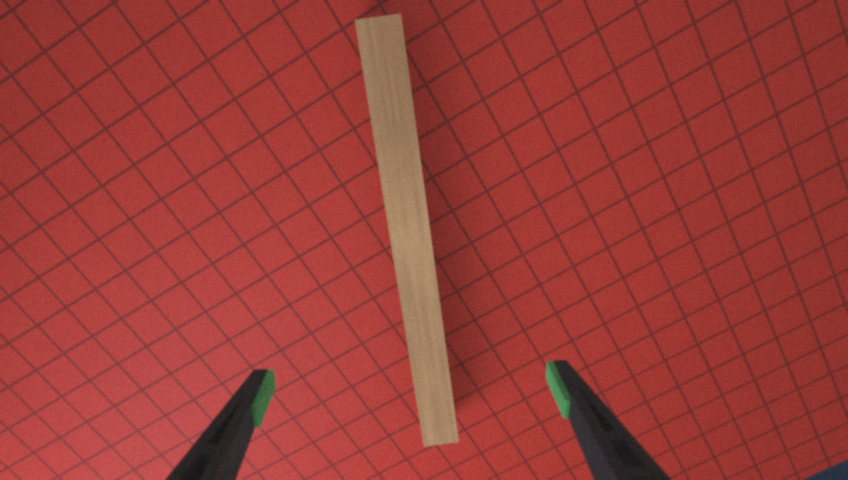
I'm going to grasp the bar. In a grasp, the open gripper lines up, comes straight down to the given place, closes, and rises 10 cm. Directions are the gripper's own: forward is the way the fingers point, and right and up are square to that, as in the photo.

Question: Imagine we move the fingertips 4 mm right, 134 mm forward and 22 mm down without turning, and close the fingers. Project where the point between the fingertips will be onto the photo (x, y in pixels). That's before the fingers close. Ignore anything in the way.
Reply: (417, 258)

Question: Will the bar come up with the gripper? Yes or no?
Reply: No
